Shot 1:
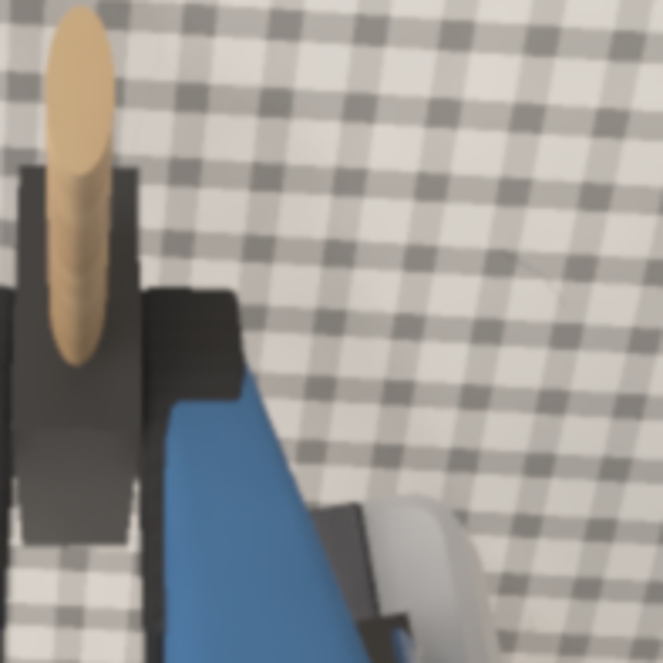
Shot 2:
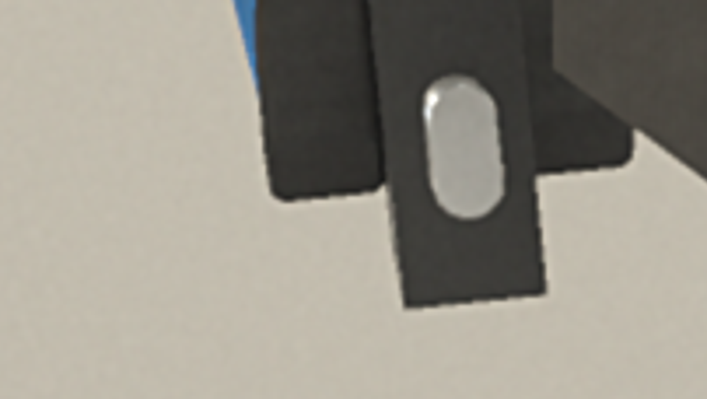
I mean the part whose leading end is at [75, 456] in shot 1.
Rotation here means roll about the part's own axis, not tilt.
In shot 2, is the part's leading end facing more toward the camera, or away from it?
toward
